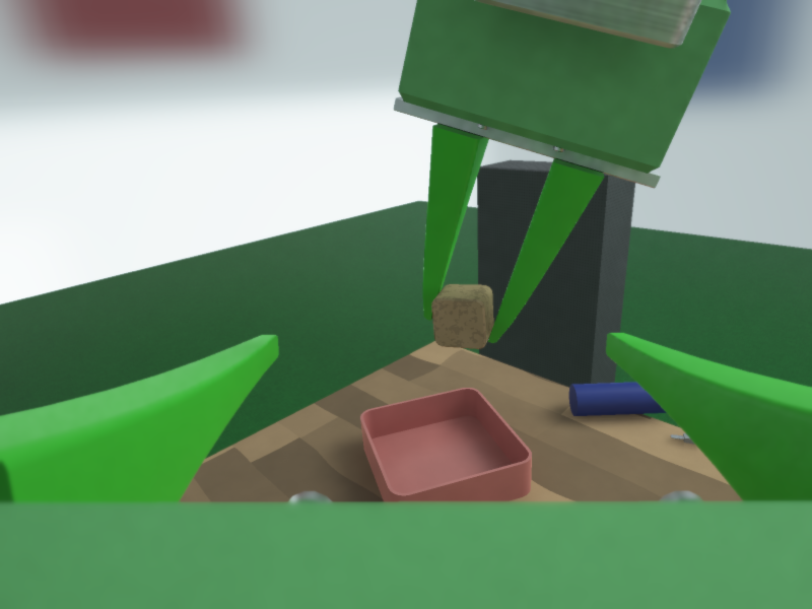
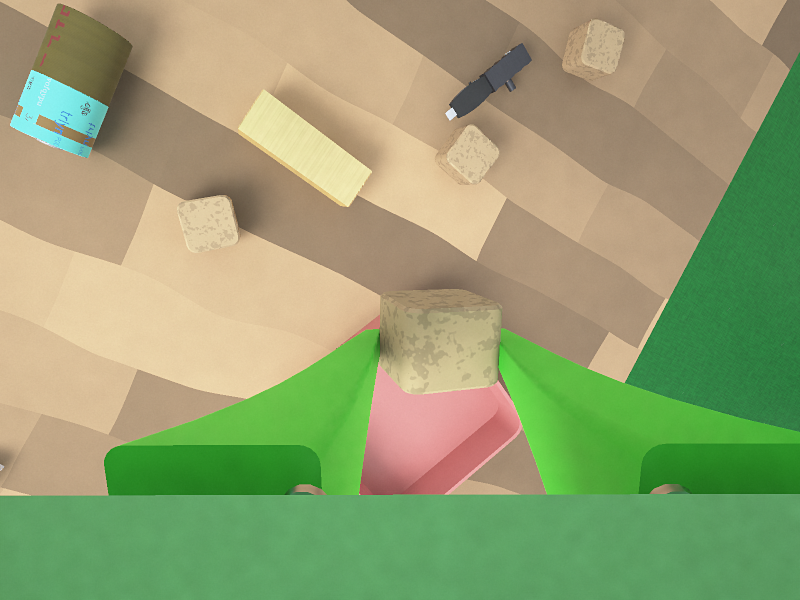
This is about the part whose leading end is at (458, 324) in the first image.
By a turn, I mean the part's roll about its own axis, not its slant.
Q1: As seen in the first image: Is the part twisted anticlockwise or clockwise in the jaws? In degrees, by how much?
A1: anticlockwise, 20°
